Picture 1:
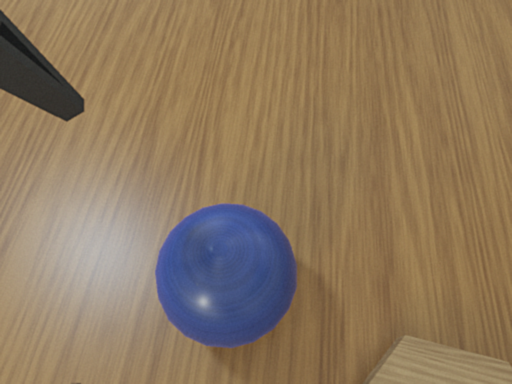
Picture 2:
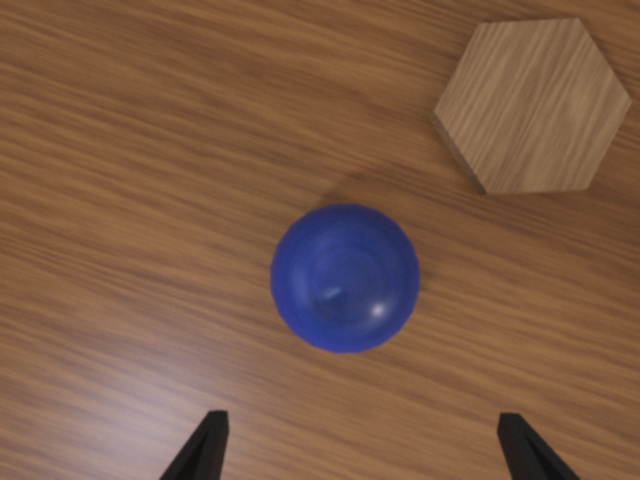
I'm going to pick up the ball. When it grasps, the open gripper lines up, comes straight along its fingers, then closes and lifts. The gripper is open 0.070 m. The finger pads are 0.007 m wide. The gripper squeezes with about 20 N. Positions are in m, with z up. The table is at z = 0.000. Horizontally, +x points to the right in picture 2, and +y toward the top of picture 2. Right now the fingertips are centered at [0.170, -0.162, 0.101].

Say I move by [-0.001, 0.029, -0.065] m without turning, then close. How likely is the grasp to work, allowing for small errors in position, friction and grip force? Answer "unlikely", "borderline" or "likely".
likely
